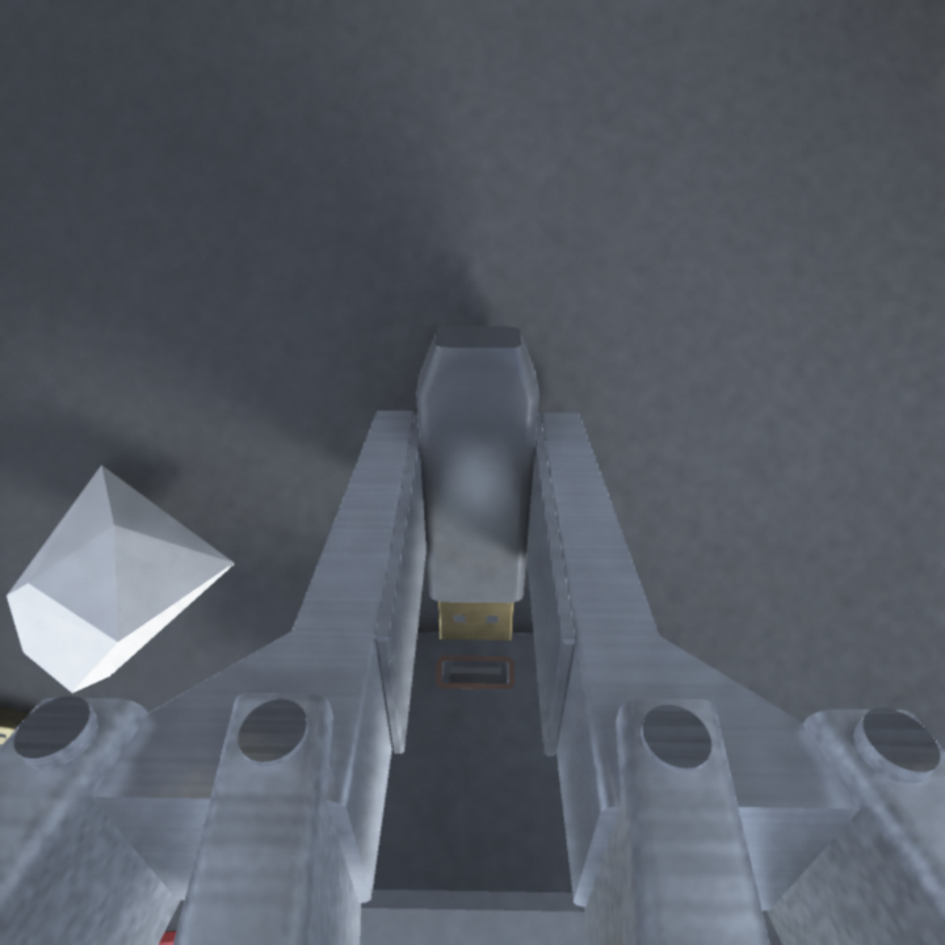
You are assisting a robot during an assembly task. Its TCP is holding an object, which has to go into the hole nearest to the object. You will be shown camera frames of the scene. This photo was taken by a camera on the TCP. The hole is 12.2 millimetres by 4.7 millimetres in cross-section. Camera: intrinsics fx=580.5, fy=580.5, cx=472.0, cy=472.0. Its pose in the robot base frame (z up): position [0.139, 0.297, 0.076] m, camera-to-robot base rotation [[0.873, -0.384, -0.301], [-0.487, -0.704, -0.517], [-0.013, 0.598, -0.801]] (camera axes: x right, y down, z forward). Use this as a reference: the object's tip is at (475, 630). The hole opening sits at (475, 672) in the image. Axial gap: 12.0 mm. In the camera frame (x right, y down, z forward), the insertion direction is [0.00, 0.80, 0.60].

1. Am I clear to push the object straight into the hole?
Yes. It's lined up and straight, so guide it straight in.

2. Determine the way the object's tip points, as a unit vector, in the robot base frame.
[-0.49, -0.87, 0.00]

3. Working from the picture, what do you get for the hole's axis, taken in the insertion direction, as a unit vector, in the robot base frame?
[-0.49, -0.87, 0.00]

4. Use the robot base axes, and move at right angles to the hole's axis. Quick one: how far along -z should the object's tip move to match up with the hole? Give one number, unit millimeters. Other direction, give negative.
0
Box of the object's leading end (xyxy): [440, 619, 511, 641]
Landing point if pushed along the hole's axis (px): (475, 671)
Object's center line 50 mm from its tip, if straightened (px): (478, 364)
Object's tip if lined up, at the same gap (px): (475, 630)
